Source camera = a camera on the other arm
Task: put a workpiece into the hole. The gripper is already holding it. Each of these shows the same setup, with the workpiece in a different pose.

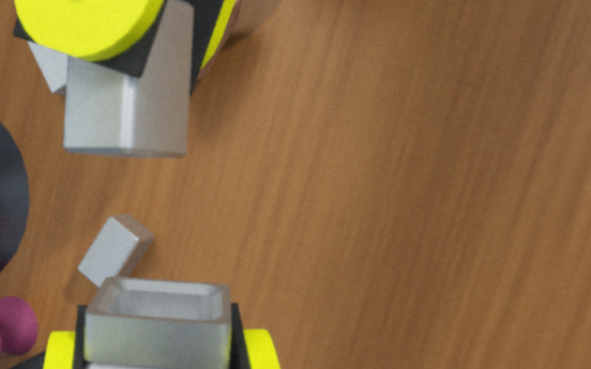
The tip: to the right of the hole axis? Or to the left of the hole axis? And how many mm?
Left, 7.0 mm
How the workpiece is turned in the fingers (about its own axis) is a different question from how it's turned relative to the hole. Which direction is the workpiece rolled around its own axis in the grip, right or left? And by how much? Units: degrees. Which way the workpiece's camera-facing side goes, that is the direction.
Left, 16°
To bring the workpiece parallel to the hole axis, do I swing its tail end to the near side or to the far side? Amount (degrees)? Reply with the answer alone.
Near side, 8°
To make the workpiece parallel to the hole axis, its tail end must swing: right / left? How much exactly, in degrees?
Left, 1°
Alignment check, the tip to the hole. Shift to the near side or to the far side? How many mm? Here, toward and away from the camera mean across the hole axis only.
Near side, 4.8 mm
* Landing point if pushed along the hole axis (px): (120, 287)
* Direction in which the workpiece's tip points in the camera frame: [-0.05, 1.00, 0.01]

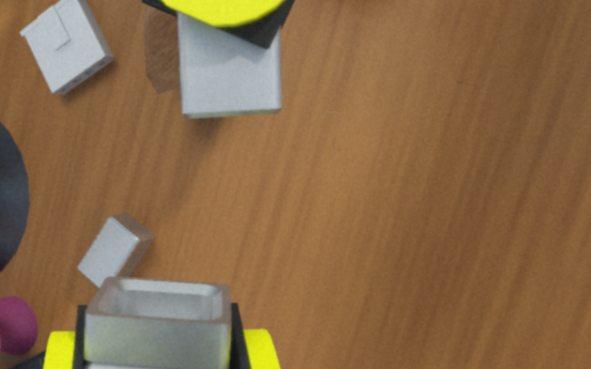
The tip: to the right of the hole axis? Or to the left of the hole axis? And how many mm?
Right, 9.6 mm
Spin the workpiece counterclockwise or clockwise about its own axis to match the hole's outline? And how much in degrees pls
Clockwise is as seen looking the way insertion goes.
0°
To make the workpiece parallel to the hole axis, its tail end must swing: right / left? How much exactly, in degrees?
Right, 5°
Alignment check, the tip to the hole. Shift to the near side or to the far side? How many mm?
Near side, 5.0 mm
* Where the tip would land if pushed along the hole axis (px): (221, 292)
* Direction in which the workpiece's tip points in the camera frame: [0.06, 0.99, 0.14]

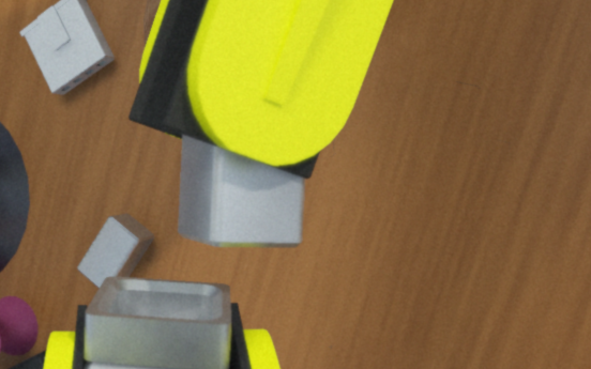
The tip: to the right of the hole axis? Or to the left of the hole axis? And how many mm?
Right, 11.3 mm
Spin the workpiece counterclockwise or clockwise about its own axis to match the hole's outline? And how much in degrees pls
Clockwise, 25°
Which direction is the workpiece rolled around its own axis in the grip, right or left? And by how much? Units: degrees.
Right, 2°
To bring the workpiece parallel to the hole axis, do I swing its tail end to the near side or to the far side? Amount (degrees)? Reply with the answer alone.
Near side, 7°
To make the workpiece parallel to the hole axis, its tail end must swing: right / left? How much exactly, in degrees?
0°
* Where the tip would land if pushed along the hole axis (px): (234, 302)
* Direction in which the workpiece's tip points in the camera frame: [-0.05, 1.00, 0.03]

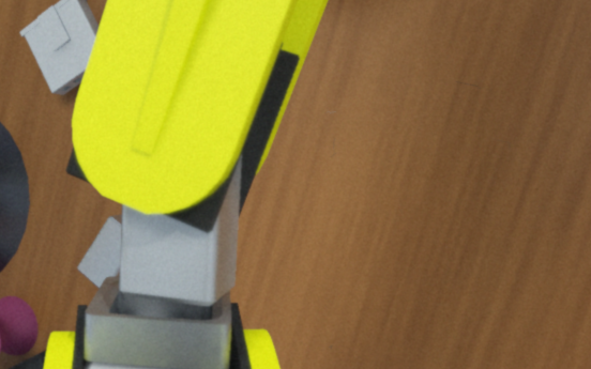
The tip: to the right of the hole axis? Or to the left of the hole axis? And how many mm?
Right, 2.5 mm
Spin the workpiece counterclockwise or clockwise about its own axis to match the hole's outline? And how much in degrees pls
Counterclockwise, 14°
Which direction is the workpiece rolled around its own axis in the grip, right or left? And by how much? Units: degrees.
0°
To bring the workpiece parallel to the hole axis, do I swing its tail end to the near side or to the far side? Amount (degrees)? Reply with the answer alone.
Near side, 4°
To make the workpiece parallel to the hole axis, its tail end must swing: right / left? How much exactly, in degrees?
0°
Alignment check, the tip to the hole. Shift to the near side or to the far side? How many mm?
Far side, 2.1 mm
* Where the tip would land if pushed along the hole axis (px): (177, 302)
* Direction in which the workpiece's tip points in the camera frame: [-0.04, 1.00, 0.07]

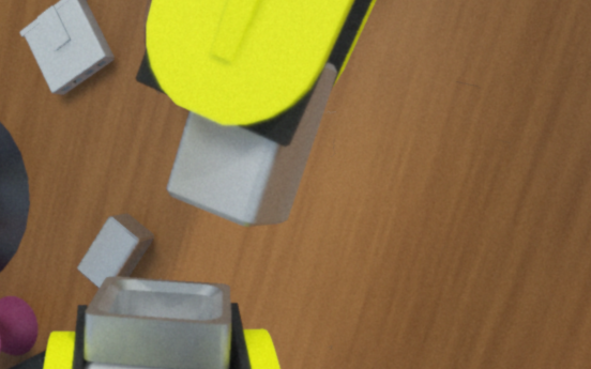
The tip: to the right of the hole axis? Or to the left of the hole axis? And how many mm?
Right, 9.3 mm
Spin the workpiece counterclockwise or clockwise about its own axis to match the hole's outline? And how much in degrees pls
Counterclockwise, 28°
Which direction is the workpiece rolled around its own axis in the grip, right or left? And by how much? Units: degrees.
Left, 13°
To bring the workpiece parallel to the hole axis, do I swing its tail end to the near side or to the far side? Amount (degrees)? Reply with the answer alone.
Far side, 1°
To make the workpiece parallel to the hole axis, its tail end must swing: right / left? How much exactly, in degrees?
Left, 14°
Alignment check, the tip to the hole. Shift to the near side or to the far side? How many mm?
Far side, 1.3 mm
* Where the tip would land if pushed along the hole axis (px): (221, 304)
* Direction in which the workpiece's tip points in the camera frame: [-0.27, 0.94, 0.19]

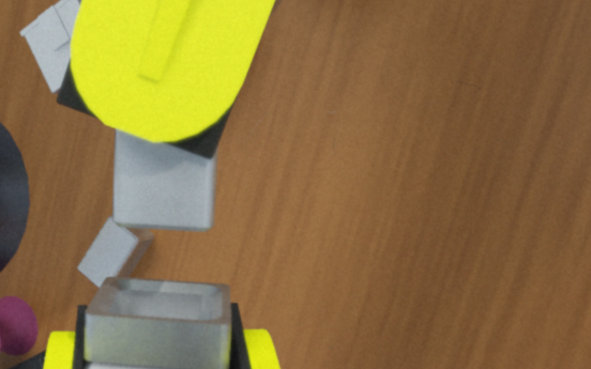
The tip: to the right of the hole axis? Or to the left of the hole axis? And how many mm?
0.0 mm
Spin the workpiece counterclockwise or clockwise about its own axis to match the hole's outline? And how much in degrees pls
0°
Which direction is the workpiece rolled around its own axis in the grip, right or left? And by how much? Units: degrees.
0°
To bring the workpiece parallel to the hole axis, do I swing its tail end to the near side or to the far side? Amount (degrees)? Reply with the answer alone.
0°
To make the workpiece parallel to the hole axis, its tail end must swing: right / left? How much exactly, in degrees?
0°
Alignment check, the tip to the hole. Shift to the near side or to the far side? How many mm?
0.0 mm
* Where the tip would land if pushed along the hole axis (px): (162, 298)
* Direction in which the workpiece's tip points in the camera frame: [-0.03, 0.99, 0.15]

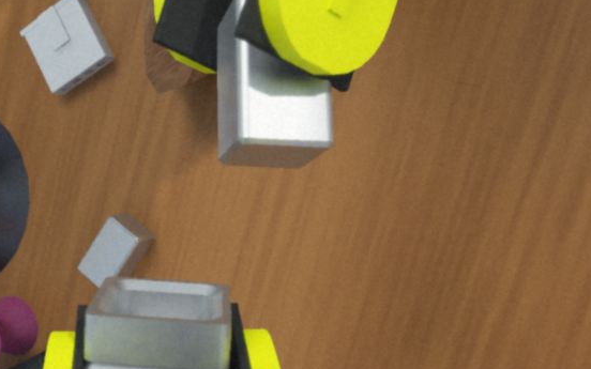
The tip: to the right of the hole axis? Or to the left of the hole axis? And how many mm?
Right, 16.5 mm
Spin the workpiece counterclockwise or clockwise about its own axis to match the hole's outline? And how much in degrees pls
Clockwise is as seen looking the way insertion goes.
Clockwise, 13°
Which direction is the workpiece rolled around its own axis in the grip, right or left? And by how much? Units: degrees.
Left, 27°
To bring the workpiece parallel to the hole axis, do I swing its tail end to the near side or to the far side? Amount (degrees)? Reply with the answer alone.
Near side, 21°
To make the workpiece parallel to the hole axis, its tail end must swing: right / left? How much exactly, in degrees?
Right, 4°
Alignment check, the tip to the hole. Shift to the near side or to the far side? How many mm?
Near side, 6.0 mm
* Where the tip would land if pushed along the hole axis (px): (264, 294)
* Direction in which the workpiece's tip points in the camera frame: [-0.02, 0.98, -0.21]

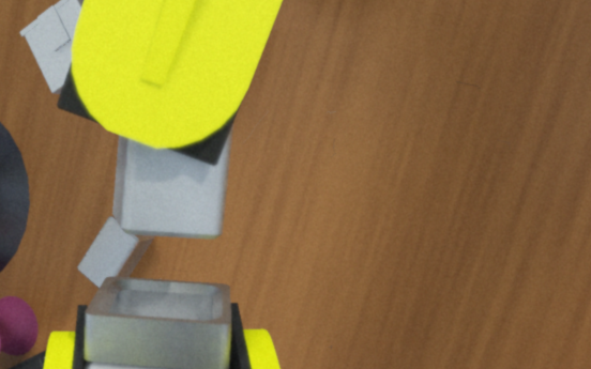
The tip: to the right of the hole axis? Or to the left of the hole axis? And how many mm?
Left, 0.2 mm
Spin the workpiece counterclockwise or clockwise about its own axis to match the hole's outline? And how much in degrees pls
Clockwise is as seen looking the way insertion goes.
Clockwise, 14°
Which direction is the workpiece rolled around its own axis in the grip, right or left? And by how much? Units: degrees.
Right, 14°
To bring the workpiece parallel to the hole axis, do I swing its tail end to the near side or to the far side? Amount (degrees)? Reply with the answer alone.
Near side, 2°
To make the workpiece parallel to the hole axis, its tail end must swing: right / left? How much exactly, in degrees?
Left, 3°
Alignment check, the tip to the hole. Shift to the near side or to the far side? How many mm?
Far side, 1.9 mm
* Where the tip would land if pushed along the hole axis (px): (161, 301)
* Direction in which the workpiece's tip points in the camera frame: [-0.08, 0.99, 0.12]
